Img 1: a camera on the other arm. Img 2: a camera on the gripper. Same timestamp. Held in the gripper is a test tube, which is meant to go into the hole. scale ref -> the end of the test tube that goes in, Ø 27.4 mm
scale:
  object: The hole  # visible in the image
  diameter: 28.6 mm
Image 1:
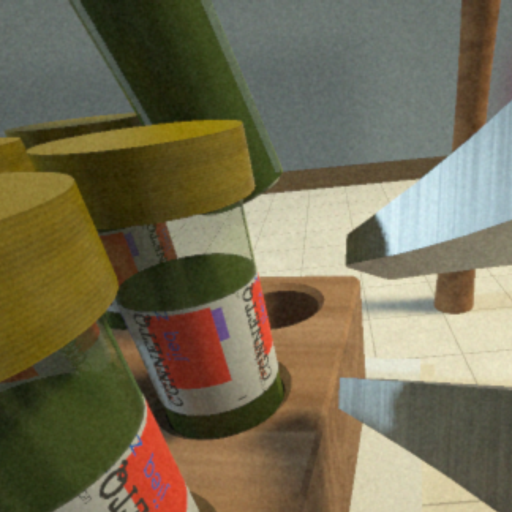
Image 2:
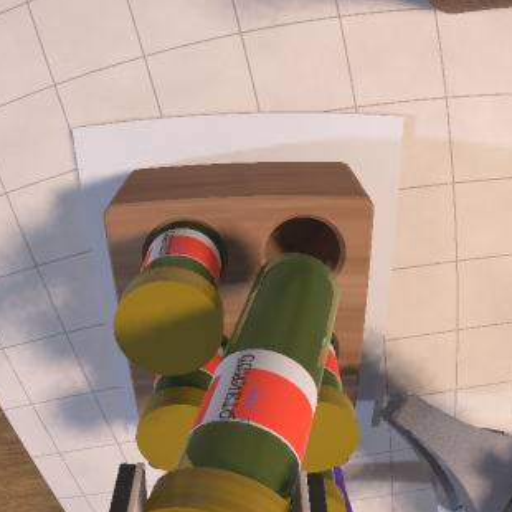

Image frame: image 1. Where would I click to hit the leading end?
(240, 193)
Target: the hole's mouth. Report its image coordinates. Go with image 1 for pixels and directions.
(274, 304)
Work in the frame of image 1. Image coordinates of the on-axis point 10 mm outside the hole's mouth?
(268, 275)
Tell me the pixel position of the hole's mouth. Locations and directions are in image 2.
(303, 254)
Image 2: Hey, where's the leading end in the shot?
(298, 287)
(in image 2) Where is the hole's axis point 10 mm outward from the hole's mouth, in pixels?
(305, 265)
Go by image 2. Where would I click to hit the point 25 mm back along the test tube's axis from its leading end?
(282, 335)
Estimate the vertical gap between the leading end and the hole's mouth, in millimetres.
33.4
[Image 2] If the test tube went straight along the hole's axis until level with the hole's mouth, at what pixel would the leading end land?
(291, 247)
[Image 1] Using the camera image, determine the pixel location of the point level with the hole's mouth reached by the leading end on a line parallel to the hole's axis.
(263, 300)
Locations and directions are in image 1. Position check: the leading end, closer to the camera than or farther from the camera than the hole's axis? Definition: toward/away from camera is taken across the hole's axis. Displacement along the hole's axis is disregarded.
farther
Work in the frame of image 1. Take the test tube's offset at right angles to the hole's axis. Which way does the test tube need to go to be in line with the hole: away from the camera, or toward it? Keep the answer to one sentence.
It needs to go toward the camera.
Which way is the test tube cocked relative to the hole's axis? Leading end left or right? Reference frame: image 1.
right
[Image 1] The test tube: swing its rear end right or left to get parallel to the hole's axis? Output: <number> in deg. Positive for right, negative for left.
16
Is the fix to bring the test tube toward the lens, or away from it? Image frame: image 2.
Away from the lens, 3.5 mm.
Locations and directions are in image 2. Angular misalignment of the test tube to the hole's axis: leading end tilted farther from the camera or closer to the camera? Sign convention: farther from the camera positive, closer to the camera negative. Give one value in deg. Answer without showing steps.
-5
